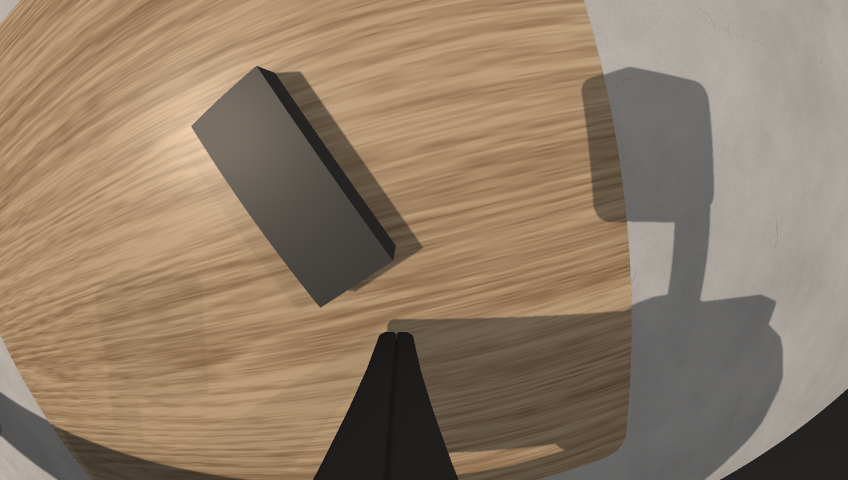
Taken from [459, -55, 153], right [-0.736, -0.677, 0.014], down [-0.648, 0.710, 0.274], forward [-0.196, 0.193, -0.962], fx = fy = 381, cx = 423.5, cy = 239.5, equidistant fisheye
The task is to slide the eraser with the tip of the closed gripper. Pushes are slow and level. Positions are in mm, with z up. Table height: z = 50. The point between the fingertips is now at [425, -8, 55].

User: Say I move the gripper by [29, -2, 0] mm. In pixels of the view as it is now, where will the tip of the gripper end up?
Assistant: [322, 270]

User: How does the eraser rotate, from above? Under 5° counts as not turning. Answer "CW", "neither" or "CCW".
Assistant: CW
